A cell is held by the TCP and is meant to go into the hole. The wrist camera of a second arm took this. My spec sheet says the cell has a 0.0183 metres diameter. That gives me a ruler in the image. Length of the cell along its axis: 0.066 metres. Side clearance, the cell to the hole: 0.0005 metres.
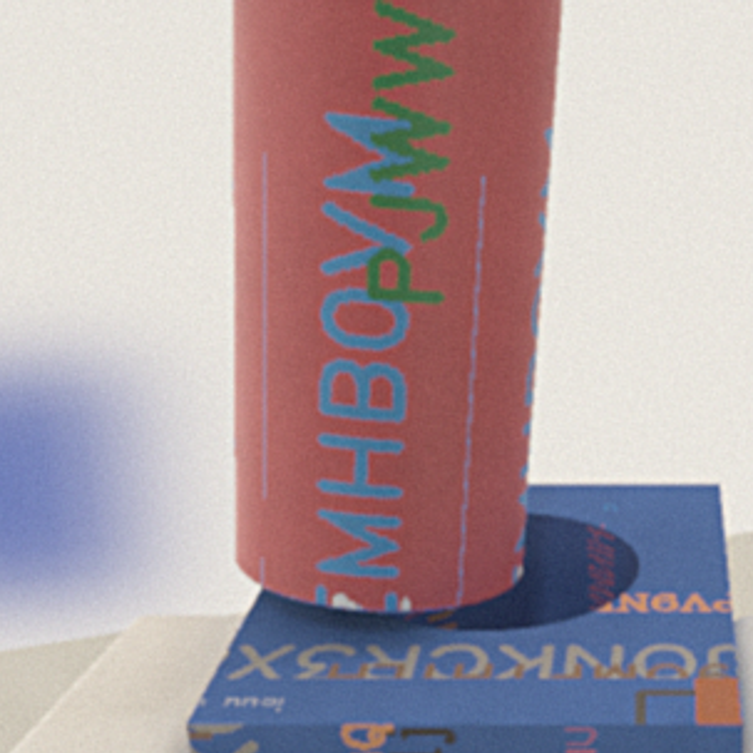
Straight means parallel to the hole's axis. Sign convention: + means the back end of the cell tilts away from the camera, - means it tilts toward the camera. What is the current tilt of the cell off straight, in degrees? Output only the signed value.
+5

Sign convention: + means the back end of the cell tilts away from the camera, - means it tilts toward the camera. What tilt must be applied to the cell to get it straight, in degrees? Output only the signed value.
-5

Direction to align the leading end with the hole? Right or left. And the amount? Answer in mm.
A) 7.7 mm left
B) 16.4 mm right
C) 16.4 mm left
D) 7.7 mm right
D

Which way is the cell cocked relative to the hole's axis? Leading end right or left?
left

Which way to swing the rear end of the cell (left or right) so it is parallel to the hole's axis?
left
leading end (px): (380, 565)
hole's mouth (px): (497, 567)
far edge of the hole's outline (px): (488, 513)
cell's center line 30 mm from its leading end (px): (397, 71)
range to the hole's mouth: 10.2 cm
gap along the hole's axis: 1.7 mm
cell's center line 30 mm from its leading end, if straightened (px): (332, 71)
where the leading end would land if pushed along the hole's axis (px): (382, 588)
